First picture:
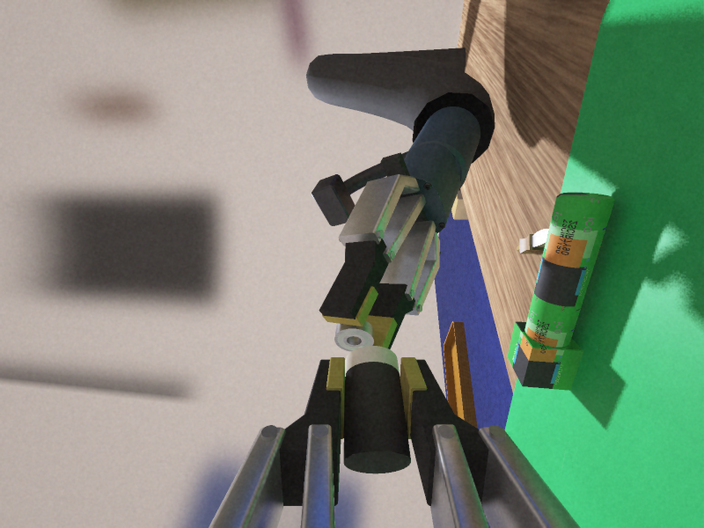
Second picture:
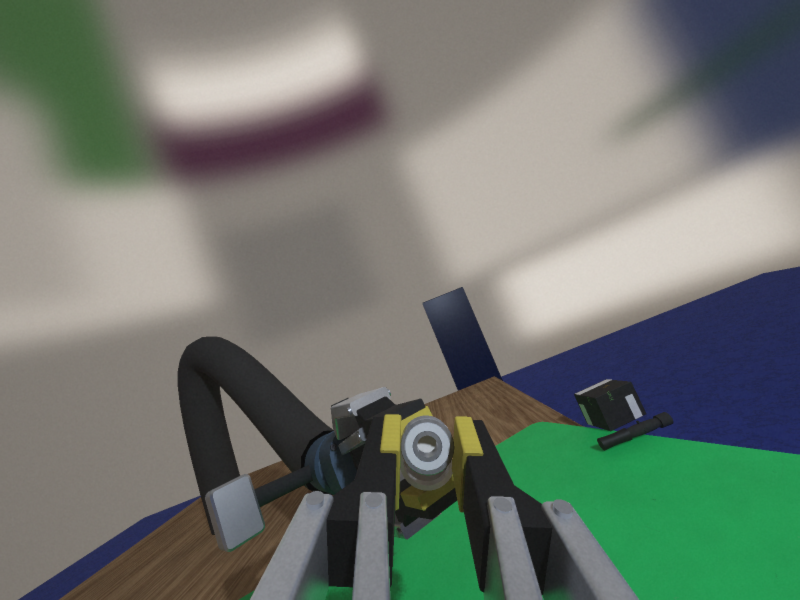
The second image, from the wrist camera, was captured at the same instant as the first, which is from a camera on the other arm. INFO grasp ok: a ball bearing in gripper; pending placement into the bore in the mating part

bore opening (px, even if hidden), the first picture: (371, 361)
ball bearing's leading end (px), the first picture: (354, 340)
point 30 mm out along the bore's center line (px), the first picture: (368, 312)
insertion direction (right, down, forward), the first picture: [0.00, 0.64, -0.77]
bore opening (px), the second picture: (426, 459)
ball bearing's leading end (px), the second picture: (426, 442)
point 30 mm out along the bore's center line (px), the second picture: (431, 476)
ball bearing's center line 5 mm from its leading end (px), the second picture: (427, 445)
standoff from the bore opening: 13.7 mm
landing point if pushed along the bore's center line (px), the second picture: (424, 437)
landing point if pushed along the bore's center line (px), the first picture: (354, 364)
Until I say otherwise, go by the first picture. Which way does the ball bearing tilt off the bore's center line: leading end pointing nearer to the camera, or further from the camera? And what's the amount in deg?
further, 1°
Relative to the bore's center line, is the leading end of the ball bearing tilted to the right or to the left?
left
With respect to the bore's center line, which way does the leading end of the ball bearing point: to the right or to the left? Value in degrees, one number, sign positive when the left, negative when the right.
4
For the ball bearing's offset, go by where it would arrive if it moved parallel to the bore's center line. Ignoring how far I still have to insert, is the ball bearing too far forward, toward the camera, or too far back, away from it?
It's too far back.
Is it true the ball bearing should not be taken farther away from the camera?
Yes
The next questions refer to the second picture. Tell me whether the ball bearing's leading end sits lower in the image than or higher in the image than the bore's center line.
higher
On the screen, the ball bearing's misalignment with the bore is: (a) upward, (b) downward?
(a) upward
